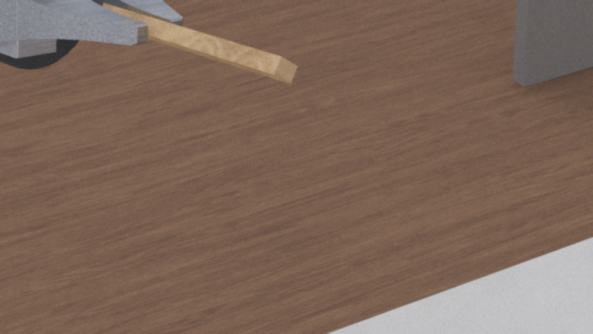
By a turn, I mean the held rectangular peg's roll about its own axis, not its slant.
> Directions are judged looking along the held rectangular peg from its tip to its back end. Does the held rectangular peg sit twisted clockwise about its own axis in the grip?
Yes
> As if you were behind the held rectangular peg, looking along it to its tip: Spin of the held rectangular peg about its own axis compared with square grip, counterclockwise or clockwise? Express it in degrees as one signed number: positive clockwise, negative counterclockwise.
-26
